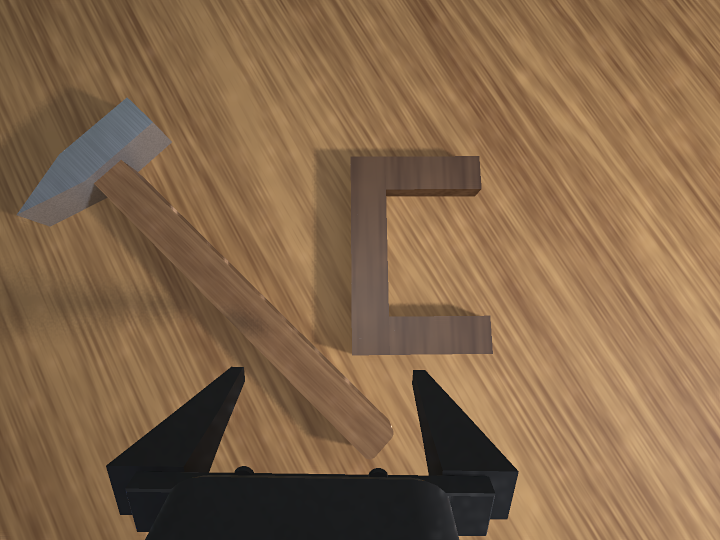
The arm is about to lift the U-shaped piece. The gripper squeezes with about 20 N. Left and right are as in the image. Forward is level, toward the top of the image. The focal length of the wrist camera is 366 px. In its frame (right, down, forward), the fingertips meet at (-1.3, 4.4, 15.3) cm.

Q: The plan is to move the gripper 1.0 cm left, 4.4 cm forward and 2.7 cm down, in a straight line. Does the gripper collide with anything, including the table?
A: No.
